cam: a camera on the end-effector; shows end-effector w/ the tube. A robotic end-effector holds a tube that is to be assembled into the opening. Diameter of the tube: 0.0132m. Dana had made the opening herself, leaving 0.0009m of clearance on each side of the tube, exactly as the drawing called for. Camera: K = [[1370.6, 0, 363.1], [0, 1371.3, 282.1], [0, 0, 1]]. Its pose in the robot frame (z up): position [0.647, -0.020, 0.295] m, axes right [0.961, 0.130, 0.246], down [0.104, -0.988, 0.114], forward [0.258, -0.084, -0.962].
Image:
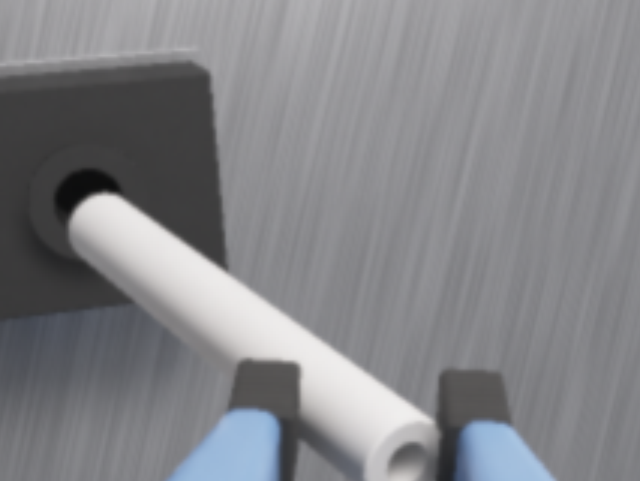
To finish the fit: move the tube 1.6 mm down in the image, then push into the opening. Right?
Not yet. Tilt the tube's rear end 19° left and 9° up in the image, pivoting on its tip. Then make that move, and slide it straight in.
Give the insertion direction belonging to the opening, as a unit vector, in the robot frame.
[-0.03, 0.12, -0.99]
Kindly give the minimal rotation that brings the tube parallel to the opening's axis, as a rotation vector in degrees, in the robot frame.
[-6, -20, -2]
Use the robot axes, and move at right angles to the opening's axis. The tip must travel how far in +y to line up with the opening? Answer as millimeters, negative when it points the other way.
-1.6
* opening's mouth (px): (89, 202)
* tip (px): (101, 227)
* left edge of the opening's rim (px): (53, 204)
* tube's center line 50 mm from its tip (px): (225, 323)
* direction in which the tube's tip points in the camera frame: [-0.55, -0.34, 0.76]
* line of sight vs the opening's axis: 11°
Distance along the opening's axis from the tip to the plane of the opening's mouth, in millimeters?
Unclear when looking along the axis: probably 31 to 62 mm. A look from the side would settle it.
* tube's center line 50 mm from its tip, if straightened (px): (126, 289)
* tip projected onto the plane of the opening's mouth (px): (89, 195)
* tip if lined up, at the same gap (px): (101, 236)
